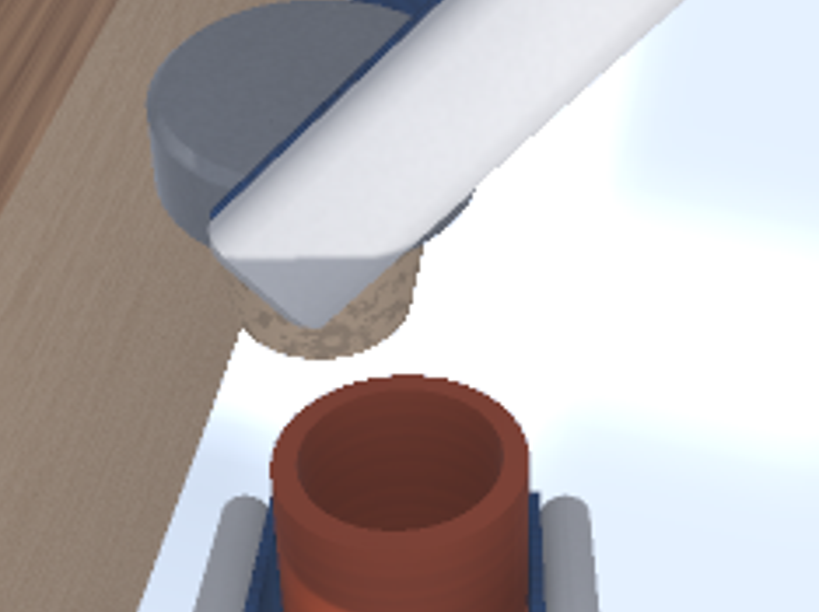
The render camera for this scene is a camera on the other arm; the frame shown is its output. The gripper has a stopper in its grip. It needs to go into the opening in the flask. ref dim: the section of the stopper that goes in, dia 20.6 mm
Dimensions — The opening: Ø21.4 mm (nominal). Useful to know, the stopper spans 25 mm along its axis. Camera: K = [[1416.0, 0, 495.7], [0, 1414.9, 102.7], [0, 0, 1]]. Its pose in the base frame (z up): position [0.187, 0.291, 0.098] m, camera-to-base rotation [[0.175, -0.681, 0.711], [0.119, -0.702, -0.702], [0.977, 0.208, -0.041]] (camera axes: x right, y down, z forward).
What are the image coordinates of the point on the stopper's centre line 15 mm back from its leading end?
[320, 172]
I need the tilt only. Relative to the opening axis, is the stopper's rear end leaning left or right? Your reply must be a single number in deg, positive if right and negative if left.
2
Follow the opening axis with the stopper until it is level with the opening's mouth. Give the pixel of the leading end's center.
[335, 466]
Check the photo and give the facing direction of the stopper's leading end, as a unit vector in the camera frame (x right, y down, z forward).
[-0.05, 0.80, 0.59]
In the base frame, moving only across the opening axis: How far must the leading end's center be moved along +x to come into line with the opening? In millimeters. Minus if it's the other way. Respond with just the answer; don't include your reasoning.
2.6
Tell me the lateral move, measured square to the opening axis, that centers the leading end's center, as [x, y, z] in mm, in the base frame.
[2.6, 0.3, 6.2]
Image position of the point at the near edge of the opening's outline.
[406, 530]
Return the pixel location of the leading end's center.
[323, 294]
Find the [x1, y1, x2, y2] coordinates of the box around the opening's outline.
[296, 390, 502, 530]
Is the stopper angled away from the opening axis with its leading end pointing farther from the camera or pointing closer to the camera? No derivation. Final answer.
Farther
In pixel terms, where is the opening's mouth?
[400, 455]
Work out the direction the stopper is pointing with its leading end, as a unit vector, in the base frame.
[-0.14, -0.99, 0.09]
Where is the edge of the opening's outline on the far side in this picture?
[394, 390]
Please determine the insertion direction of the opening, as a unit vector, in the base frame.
[-0.28, -0.95, 0.16]
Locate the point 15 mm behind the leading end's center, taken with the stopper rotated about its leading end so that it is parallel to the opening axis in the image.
[314, 158]
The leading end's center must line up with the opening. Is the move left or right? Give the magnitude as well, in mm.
6.7 mm right
